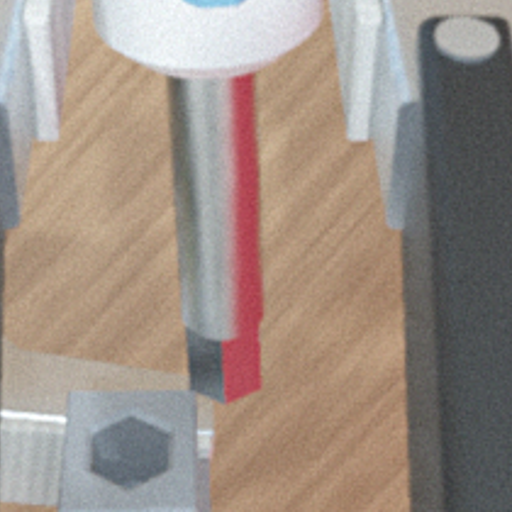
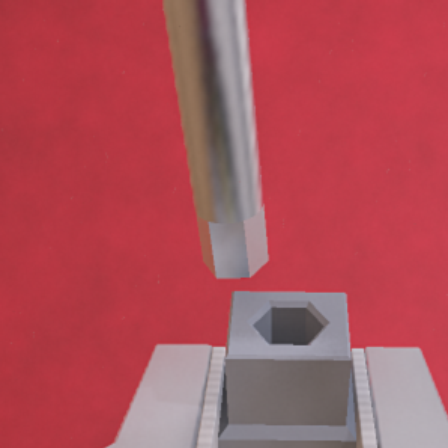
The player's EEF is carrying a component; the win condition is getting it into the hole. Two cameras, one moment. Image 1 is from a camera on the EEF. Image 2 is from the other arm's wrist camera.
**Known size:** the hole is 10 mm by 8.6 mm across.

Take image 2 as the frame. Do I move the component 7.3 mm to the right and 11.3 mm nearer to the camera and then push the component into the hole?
Not yet. Tilt the component's tail end 4° to the right and 2° further from the camera, pivoting on its tip. Turn it 2° anticlockwise, as seen from its tail end. Then make that move, and push it straight in.
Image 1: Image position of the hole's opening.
[129, 447]
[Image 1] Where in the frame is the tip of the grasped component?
[226, 377]
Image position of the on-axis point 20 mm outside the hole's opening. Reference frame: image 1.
[124, 314]
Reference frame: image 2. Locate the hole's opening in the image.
[288, 322]
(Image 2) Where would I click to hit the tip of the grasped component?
[236, 264]
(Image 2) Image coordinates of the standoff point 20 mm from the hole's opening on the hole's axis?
[290, 190]
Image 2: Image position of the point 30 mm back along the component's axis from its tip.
[211, 60]
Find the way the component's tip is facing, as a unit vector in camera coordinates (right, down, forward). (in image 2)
[0.05, 0.72, 0.69]
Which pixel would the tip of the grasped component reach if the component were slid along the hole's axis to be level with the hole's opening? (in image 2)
[236, 276]
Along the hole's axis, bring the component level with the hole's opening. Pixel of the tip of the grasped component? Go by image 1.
[225, 390]
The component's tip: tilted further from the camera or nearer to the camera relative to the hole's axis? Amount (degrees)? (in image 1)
nearer, 4°
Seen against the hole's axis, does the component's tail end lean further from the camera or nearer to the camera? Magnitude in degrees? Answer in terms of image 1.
further, 4°
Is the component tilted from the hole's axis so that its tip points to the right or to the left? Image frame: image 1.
right
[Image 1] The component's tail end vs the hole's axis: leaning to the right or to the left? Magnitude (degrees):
left, 2°
